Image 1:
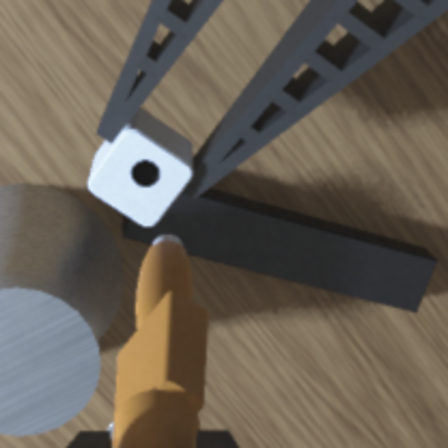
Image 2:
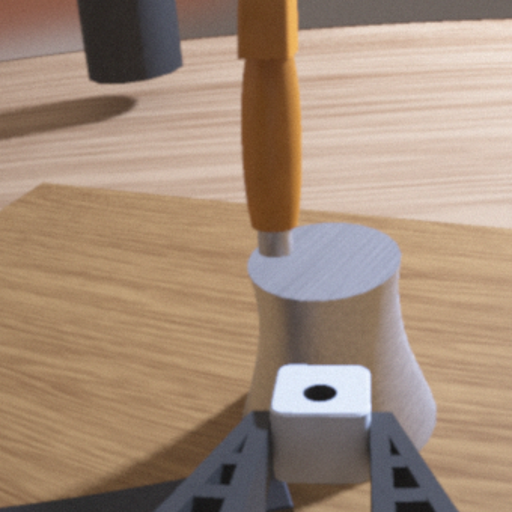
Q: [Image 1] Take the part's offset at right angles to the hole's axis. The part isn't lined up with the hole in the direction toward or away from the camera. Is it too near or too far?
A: Too far
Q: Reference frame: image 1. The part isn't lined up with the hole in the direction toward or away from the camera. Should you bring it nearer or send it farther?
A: Nearer
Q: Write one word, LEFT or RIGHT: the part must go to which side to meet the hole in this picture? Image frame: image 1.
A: LEFT
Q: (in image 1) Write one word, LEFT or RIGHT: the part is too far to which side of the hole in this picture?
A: RIGHT
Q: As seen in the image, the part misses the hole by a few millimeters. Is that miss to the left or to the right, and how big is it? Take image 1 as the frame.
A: To the right, 6 mm
